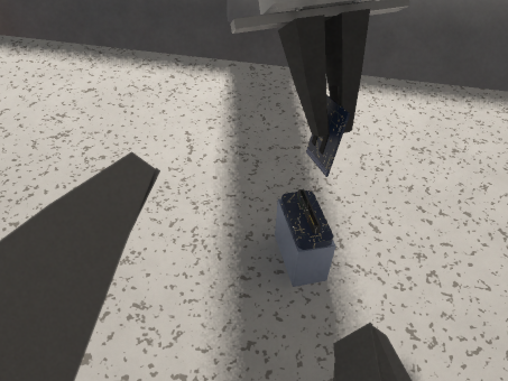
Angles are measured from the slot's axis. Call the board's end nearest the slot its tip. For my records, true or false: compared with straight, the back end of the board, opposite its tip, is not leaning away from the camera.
False
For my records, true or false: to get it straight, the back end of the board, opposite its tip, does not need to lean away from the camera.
True
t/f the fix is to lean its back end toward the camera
true
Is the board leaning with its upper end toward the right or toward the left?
Its upper end is leaning toward the right.
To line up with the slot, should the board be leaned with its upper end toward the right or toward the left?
Its upper end should be leaned toward the left.
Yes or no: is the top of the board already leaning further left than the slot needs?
no
